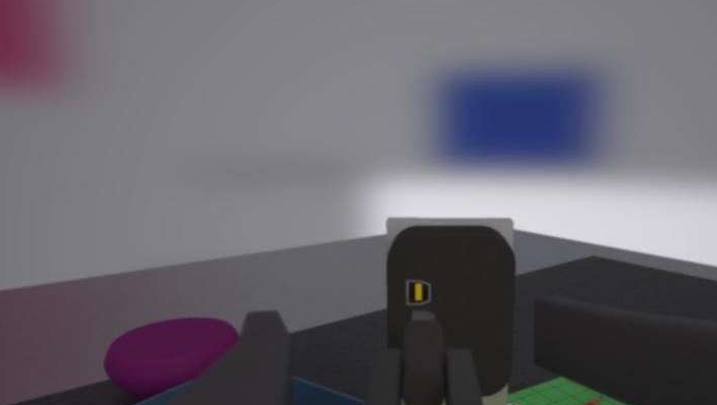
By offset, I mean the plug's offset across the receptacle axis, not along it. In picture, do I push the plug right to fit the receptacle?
No
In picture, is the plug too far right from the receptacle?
Yes
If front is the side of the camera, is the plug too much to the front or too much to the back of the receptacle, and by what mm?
Too much to the back, 2 mm.
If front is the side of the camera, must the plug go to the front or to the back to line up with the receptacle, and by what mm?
To the front, 2 mm.
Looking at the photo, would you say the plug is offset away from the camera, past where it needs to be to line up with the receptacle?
Yes
